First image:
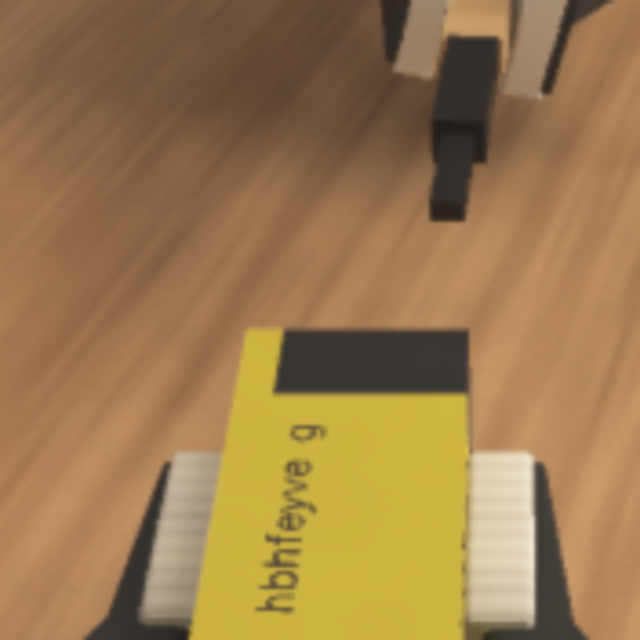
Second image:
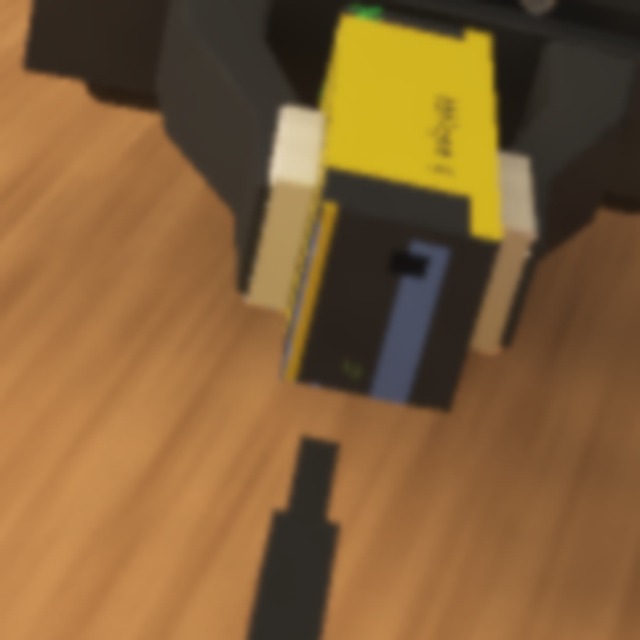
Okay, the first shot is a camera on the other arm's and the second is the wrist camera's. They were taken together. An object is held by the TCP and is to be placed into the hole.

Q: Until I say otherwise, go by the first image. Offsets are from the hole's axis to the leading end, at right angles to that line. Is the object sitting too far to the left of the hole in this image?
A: No

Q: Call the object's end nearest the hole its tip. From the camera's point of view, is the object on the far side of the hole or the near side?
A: The far side

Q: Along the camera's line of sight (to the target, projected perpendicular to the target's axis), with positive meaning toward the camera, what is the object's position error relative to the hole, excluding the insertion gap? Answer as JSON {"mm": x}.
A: {"mm": -3}

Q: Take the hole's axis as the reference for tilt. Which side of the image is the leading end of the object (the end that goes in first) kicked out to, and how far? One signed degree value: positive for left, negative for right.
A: 3°

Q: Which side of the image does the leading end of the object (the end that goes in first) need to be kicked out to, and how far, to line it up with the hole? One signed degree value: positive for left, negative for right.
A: -3°

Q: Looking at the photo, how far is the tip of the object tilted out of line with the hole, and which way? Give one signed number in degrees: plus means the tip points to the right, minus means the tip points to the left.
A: -3°
